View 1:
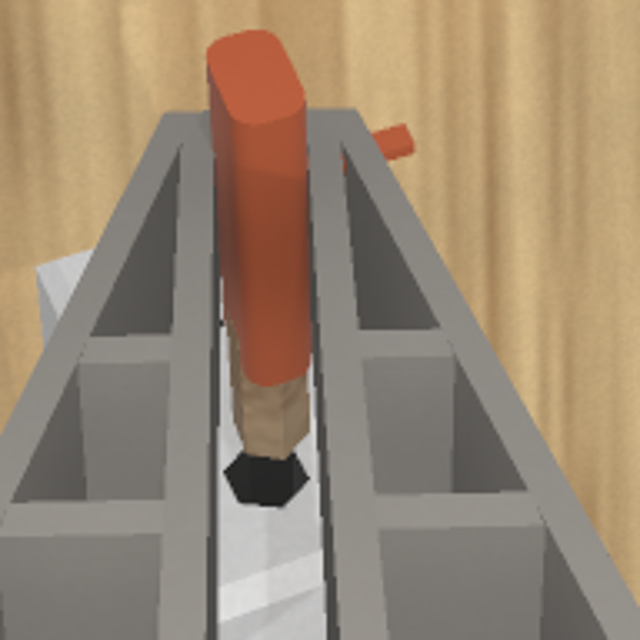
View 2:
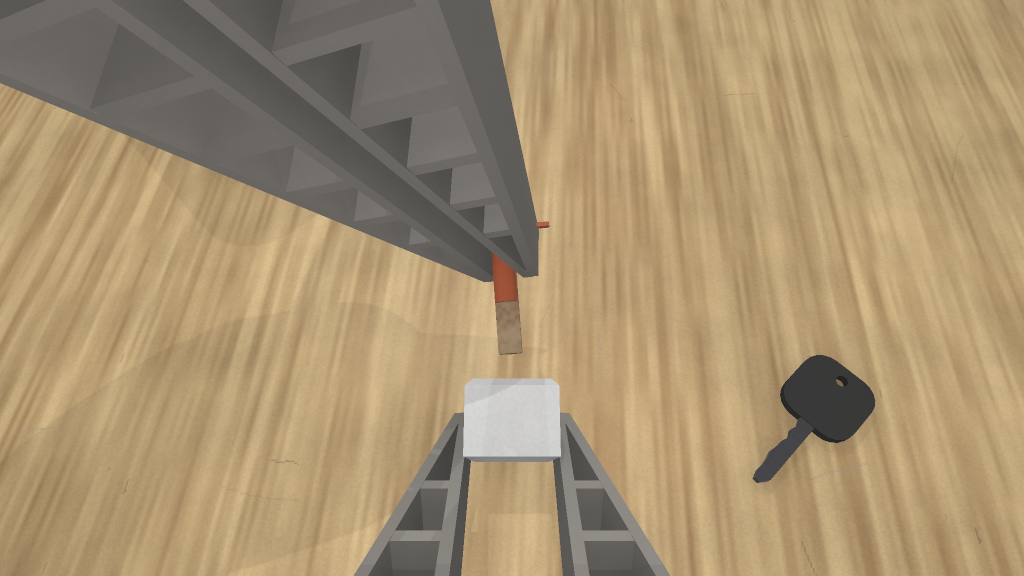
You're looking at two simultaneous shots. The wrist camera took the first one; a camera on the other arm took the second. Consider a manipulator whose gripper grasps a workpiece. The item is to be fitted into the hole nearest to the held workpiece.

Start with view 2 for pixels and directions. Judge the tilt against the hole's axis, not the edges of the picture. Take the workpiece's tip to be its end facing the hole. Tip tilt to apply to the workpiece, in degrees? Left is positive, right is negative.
+4°
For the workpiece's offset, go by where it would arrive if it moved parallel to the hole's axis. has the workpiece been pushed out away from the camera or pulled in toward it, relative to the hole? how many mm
pulled in toward the camera, 1.6 mm
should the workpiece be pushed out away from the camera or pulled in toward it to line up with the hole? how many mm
pushed out away from the camera, 1.6 mm
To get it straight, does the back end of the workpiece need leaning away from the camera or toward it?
Away from the camera
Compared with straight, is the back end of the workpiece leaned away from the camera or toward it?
Toward the camera
